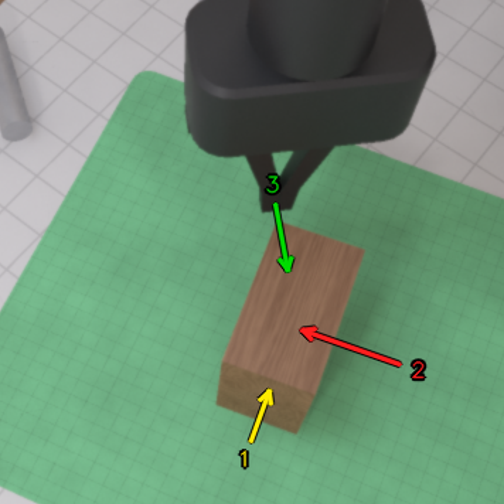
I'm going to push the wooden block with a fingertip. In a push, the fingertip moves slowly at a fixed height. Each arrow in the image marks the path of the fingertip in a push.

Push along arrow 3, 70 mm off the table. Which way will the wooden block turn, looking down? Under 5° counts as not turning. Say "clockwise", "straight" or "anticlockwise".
straight

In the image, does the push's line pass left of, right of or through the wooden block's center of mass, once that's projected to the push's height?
Through it

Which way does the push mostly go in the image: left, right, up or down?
down

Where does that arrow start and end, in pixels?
From [275, 204] to [287, 270]
